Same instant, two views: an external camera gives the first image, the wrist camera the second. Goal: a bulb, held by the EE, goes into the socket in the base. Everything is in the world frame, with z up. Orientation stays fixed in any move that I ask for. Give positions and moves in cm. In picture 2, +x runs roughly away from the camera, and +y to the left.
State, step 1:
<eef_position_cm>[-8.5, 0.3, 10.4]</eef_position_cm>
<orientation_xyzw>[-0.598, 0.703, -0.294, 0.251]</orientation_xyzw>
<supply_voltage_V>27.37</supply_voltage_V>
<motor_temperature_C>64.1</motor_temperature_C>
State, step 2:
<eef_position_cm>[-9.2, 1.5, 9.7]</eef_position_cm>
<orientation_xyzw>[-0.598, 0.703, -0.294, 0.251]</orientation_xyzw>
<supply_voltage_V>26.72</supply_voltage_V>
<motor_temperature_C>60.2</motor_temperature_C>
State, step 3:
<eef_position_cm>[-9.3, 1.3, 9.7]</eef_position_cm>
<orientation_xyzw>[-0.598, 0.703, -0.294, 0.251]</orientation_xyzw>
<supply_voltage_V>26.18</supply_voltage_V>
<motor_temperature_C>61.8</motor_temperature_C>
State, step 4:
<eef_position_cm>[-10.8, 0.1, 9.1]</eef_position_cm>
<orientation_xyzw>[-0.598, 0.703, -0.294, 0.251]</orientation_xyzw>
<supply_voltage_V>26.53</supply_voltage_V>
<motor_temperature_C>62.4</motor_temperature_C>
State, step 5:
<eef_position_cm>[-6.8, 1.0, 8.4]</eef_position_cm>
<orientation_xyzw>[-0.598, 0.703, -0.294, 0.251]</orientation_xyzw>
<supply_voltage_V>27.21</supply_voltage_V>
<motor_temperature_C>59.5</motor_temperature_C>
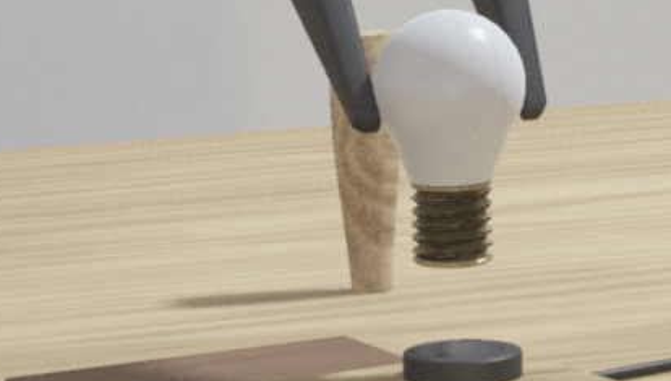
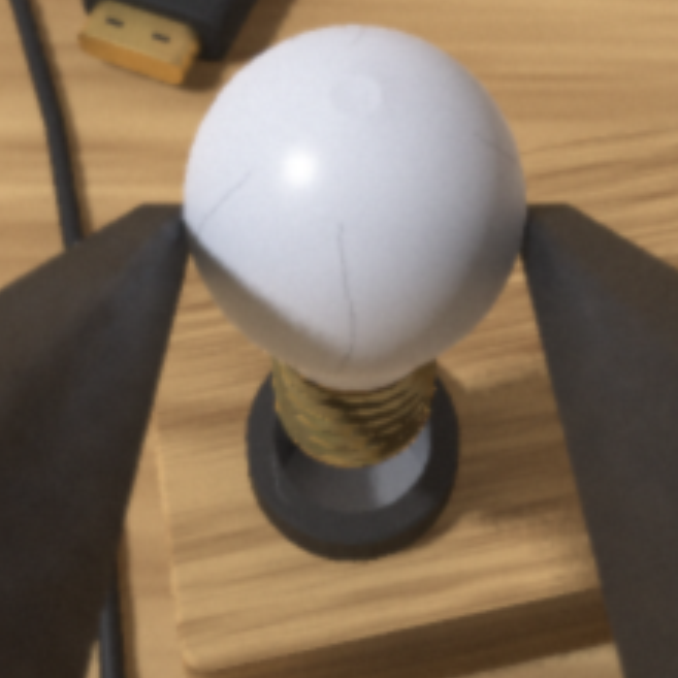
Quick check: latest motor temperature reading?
59.5 C
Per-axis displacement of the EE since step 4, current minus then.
[4.0, 0.9, -0.7]
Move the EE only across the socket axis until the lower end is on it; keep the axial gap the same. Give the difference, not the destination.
[0.4, 0.0, 0.0]
